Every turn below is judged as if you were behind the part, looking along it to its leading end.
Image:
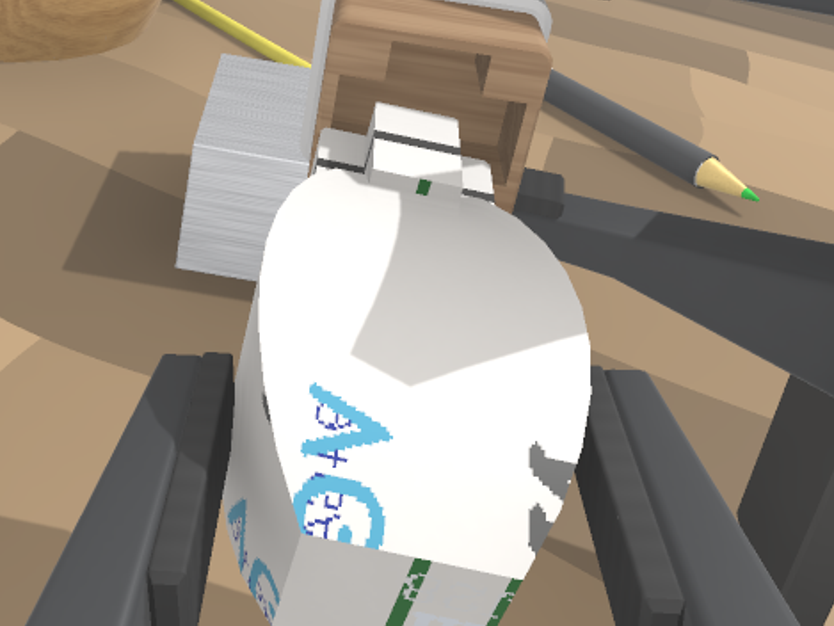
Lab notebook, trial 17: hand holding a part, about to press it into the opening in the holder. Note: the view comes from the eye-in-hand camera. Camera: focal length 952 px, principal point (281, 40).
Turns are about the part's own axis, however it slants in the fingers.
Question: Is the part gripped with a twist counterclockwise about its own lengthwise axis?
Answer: no
